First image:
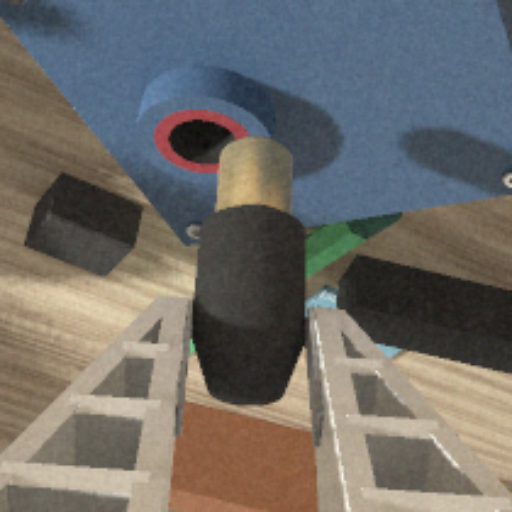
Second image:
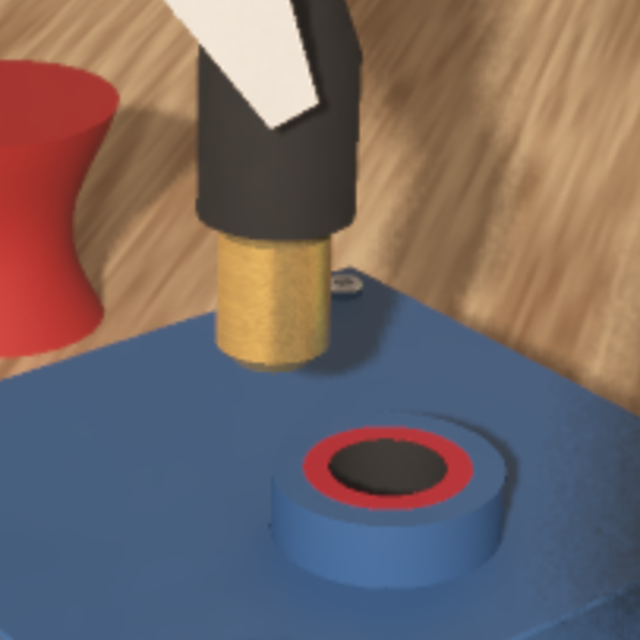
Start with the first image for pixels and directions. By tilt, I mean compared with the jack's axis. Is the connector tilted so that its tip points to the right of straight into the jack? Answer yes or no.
no
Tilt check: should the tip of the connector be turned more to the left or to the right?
right
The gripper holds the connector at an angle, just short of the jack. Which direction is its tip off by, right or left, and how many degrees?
Left, 4 degrees
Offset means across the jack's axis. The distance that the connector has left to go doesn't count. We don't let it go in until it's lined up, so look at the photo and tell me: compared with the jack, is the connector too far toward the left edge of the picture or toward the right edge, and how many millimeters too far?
Toward the right edge, 8.1 mm
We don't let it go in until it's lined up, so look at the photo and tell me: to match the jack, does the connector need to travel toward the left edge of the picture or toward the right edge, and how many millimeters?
Toward the left edge, 8.1 mm
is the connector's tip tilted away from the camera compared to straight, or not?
no
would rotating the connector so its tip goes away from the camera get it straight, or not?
yes
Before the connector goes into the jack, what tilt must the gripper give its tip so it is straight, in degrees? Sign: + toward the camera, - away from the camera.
-2°
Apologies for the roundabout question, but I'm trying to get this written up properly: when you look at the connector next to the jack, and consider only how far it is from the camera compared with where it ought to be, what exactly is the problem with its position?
It's too close to the camera
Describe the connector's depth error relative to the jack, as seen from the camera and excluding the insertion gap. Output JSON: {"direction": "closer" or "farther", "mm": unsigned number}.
{"direction": "closer", "mm": 9.5}
